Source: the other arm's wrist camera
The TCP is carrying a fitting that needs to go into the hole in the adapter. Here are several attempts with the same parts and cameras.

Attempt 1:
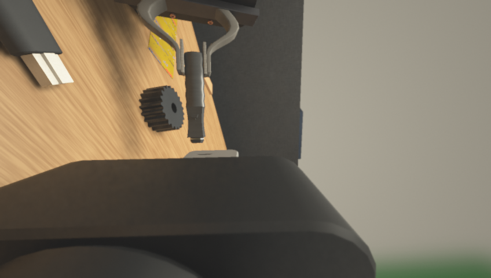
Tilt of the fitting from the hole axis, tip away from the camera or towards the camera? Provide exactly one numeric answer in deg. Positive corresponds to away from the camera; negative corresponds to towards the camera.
-8
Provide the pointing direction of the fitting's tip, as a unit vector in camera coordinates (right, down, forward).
[0.02, 1.00, 0.07]

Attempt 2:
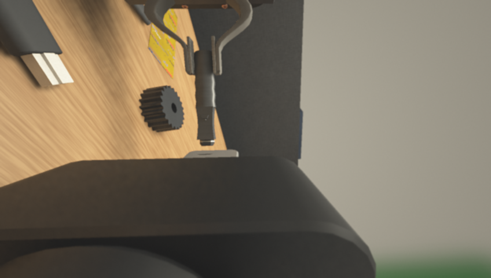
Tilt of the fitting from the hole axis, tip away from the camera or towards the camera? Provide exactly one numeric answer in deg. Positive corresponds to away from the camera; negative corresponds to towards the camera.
-12
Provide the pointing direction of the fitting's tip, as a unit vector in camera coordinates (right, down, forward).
[0.03, 1.00, 0.00]

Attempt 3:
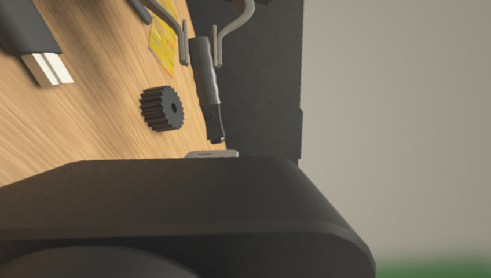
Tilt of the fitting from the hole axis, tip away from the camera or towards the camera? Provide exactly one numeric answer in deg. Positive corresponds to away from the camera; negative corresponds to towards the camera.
0
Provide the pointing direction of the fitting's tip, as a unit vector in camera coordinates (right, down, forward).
[0.14, 0.96, 0.25]

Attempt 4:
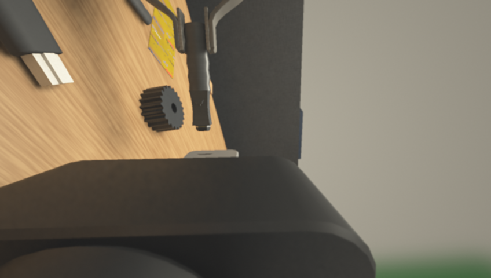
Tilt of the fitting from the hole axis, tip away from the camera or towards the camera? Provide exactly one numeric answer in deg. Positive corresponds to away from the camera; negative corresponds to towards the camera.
0
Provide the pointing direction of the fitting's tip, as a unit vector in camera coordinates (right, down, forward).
[0.02, 0.98, 0.22]

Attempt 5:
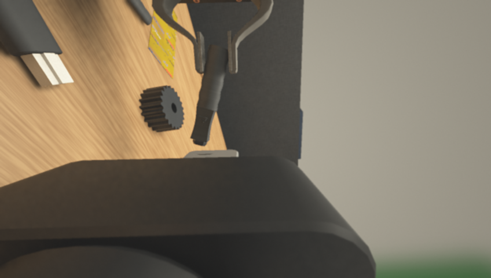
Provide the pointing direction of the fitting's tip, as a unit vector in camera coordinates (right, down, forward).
[-0.26, 0.94, 0.20]

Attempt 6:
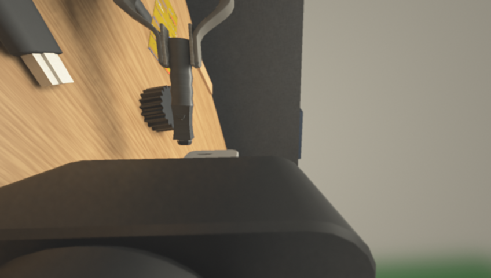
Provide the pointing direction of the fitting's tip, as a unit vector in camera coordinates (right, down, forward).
[-0.04, 0.98, 0.21]
